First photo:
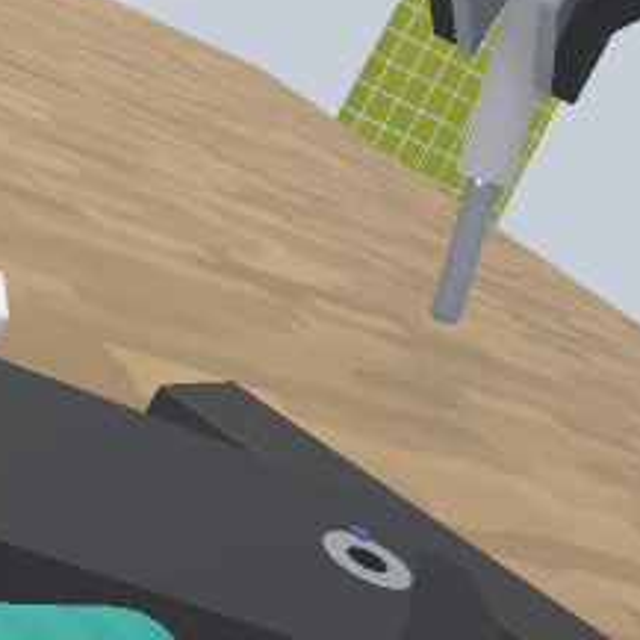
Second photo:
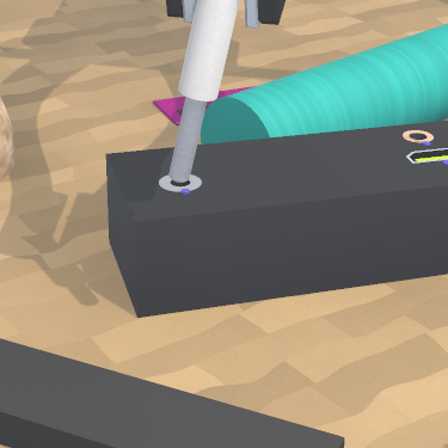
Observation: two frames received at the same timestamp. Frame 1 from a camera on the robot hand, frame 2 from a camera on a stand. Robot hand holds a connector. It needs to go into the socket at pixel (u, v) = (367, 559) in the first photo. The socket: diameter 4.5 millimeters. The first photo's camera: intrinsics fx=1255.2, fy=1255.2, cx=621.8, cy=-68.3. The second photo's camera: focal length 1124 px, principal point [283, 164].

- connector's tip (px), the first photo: [444, 320]
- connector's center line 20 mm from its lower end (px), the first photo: [488, 164]
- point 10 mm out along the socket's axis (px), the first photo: [417, 461]
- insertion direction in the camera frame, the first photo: [-0.45, 0.88, -0.16]
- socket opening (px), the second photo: [180, 182]
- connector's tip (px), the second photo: [178, 179]
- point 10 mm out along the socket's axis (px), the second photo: [179, 141]
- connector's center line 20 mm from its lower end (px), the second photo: [200, 83]
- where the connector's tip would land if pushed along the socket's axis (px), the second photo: [179, 258]
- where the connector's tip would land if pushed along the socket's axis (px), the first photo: [377, 448]
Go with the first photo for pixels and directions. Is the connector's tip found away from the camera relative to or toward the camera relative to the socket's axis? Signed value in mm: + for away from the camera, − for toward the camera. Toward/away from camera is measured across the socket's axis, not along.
34
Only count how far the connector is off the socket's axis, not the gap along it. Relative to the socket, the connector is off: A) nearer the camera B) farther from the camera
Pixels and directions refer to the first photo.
B
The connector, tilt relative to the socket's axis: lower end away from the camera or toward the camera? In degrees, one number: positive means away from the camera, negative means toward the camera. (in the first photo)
1.0
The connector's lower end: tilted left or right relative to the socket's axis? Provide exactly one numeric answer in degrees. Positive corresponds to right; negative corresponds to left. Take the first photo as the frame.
11.7
